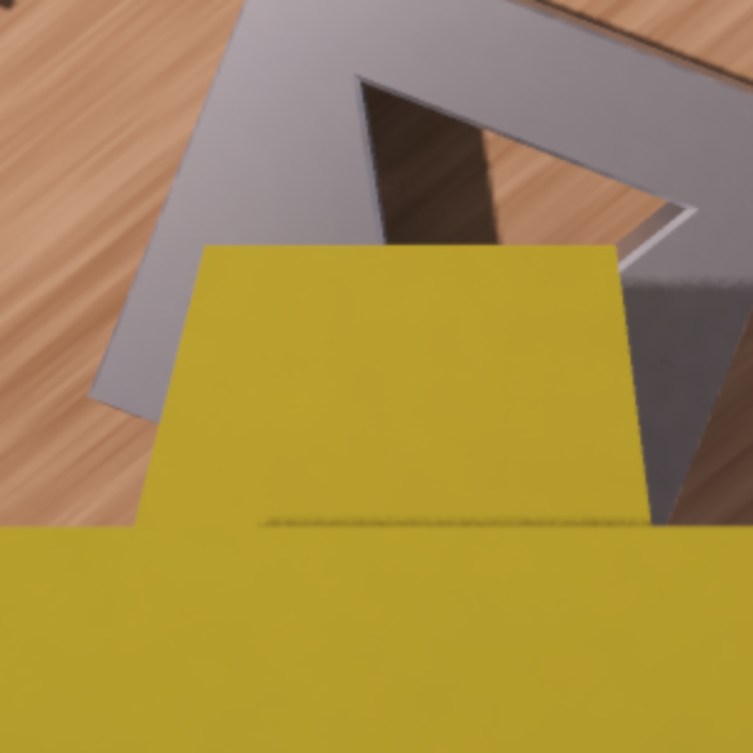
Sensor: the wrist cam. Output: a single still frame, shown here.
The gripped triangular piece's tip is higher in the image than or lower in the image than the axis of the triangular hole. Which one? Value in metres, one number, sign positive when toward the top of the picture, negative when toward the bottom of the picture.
-0.0001
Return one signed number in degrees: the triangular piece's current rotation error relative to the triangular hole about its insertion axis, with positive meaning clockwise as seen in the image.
-22
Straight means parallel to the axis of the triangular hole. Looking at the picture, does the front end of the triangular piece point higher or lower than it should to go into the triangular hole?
higher
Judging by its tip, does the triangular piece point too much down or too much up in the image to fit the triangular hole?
up
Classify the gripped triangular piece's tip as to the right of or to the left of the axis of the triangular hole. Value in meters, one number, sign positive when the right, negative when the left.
-0.0078
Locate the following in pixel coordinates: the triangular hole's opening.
[486, 241]
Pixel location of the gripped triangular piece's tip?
[412, 338]
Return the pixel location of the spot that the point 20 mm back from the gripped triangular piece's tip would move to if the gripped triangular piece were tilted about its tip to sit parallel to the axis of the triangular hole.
[409, 417]
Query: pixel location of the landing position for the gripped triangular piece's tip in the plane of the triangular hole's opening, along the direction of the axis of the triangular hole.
[414, 243]
